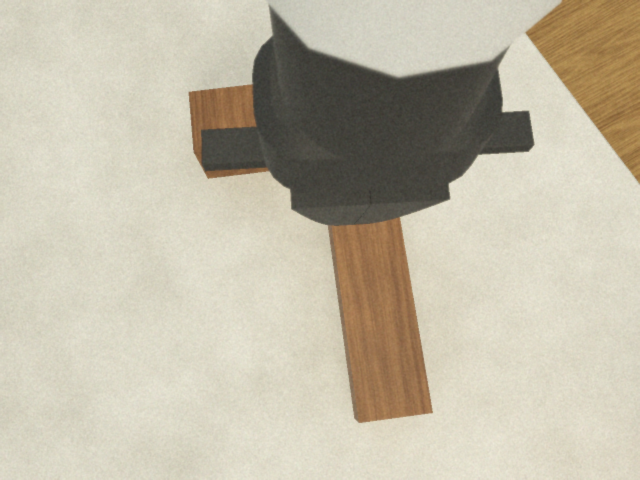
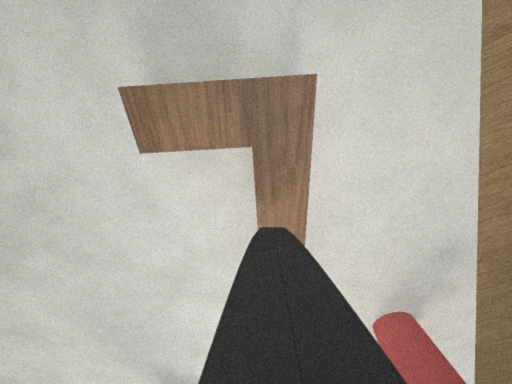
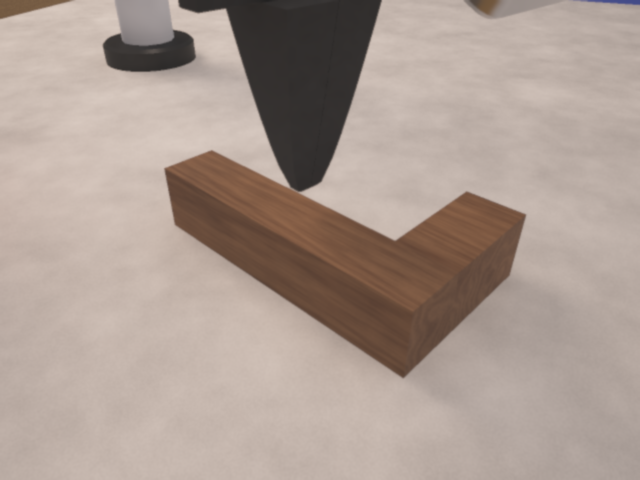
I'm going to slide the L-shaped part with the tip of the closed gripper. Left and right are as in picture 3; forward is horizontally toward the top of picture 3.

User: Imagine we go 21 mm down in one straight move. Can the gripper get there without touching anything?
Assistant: No.
